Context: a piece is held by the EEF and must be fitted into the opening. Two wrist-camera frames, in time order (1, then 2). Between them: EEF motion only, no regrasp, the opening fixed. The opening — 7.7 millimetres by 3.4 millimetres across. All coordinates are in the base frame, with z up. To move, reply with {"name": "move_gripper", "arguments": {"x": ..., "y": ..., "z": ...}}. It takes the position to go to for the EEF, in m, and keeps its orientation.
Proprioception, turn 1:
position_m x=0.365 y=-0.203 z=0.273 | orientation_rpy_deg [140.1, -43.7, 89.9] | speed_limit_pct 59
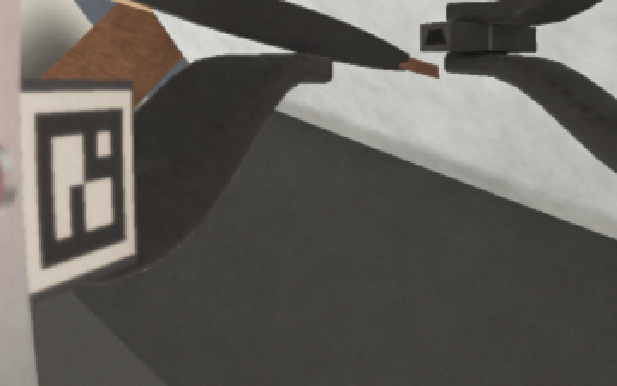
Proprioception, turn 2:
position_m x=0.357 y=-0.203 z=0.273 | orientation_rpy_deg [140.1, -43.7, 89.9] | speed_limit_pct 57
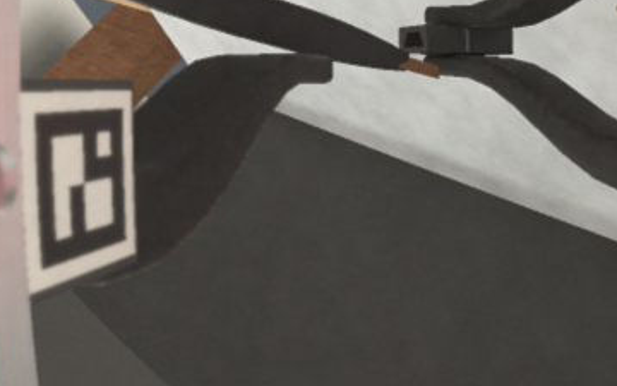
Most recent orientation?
[140.1, -43.7, 89.9]
